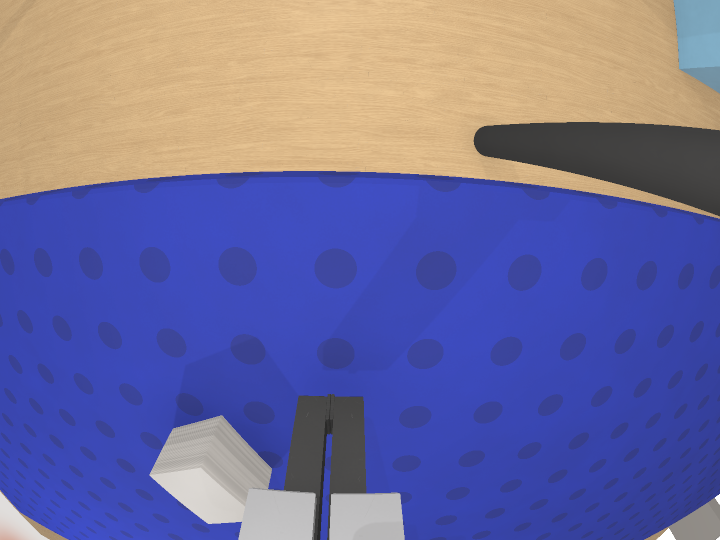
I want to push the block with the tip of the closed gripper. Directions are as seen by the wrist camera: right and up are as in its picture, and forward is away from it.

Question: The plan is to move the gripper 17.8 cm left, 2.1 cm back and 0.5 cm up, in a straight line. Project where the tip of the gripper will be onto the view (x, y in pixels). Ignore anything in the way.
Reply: [27, 365]

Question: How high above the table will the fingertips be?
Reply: 2.6 cm

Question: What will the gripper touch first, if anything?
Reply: Nothing
